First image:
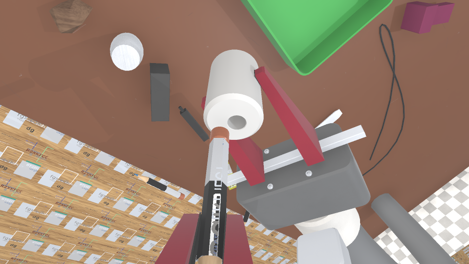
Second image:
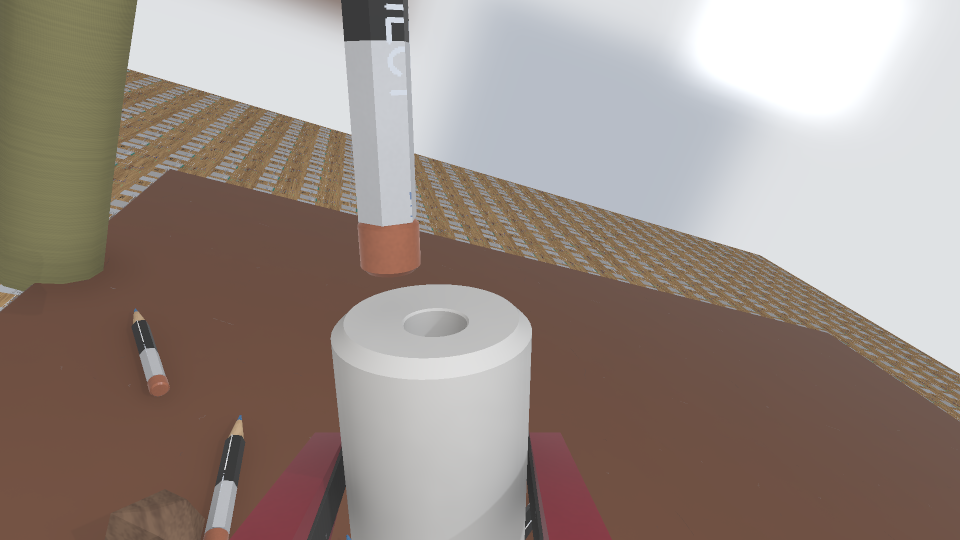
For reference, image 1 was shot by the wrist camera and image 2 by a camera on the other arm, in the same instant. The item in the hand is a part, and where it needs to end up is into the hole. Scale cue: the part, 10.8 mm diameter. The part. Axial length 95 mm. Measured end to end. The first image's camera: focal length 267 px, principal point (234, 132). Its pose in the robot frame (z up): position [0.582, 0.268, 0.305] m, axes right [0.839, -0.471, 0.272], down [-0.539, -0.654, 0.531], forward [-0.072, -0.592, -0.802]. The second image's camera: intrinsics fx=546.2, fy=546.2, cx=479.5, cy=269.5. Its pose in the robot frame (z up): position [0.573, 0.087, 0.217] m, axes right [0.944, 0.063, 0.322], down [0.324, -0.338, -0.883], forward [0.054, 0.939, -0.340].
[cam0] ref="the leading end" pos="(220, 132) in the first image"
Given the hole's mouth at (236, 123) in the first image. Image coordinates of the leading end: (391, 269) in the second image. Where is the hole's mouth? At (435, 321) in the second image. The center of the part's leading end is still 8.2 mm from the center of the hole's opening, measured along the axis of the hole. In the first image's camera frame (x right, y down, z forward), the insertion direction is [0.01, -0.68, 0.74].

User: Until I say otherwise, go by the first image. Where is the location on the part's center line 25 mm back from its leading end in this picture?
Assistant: (217, 165)
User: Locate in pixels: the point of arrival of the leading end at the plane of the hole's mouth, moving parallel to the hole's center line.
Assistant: (220, 123)
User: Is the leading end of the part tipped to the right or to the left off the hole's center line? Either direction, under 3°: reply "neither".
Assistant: neither
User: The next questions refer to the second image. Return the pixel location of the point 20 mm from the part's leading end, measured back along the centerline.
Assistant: (384, 158)
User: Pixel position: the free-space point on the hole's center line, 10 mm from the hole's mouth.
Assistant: (433, 269)
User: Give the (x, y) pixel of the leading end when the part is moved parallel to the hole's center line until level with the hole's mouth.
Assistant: (393, 310)
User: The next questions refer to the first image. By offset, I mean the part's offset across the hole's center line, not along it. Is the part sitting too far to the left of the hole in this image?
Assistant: Yes
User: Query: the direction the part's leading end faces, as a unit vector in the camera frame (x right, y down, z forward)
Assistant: [0.01, -0.68, 0.74]
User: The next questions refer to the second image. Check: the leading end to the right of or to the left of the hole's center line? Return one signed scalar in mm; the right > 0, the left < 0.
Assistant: -7.5
